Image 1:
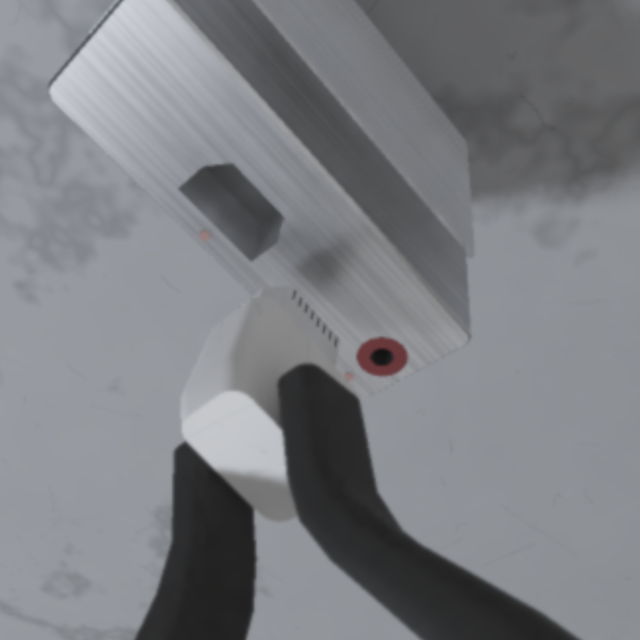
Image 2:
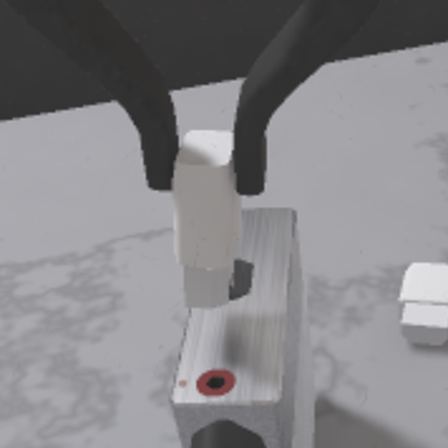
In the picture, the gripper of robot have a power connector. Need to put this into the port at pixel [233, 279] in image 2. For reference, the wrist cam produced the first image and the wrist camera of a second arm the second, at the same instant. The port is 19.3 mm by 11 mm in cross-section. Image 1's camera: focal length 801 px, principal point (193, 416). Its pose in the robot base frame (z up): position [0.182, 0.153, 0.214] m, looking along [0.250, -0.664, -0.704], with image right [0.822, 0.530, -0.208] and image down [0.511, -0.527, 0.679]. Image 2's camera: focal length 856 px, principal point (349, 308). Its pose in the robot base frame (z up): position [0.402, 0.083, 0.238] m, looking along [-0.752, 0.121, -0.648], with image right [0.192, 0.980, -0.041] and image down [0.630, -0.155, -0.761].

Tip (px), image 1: (293, 329)
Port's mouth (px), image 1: (236, 208)
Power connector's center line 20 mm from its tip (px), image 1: (277, 386)
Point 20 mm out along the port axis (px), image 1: (215, 270)
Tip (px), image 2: (211, 289)
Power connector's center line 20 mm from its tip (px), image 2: (209, 221)
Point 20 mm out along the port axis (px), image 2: (223, 222)
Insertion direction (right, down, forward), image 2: [0.04, 0.76, 0.65]
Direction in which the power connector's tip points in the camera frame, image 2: [-0.06, 0.84, 0.54]
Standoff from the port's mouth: 12.4 mm
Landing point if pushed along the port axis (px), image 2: (217, 325)
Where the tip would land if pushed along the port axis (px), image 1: (301, 289)
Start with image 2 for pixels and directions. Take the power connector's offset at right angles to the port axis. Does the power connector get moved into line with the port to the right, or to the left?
right
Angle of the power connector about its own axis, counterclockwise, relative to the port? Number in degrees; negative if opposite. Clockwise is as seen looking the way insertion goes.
0
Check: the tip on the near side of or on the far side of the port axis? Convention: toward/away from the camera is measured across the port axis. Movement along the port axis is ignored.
Near side
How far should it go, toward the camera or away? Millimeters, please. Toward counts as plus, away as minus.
-19.1 mm
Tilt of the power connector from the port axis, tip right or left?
Left
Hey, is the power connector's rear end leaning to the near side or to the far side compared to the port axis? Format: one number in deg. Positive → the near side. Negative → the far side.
-6
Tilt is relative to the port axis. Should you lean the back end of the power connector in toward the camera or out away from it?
toward
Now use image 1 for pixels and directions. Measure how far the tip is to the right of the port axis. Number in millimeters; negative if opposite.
+15.2
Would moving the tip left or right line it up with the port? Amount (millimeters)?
Left, 15.2 mm
